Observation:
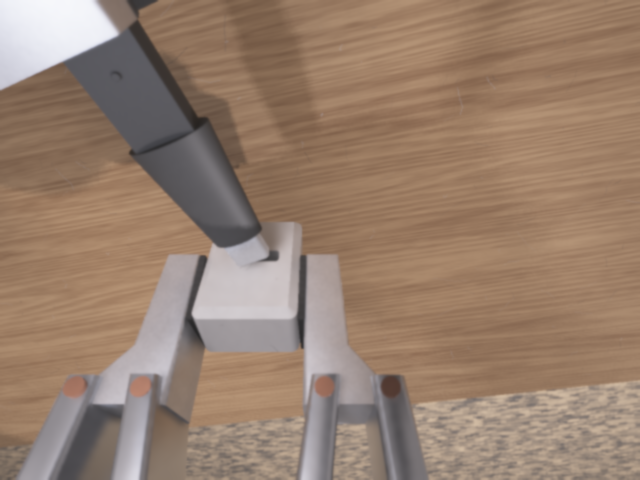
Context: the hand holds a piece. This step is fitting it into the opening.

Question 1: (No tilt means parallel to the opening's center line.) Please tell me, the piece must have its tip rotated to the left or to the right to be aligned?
To the left.
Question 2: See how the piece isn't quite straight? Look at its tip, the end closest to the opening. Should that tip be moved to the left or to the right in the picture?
Left
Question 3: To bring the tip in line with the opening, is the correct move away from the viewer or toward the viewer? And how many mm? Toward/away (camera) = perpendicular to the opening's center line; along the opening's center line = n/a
away, 1.7 mm
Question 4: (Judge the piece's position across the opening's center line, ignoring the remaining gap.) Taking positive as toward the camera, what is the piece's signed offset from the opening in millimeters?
+1.7 mm
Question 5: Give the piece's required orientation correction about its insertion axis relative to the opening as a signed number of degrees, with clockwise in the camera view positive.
5.4°
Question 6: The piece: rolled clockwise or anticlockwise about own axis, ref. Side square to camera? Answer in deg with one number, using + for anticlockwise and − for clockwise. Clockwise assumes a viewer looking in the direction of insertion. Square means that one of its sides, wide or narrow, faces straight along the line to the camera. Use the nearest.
-25.7
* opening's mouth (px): (261, 255)
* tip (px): (253, 257)
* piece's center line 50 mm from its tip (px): (137, 92)
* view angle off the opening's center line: 44.4°
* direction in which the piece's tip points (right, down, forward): [0.34, 0.67, 0.66]
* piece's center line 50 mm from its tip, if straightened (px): (220, 76)
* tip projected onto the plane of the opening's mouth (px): (254, 261)
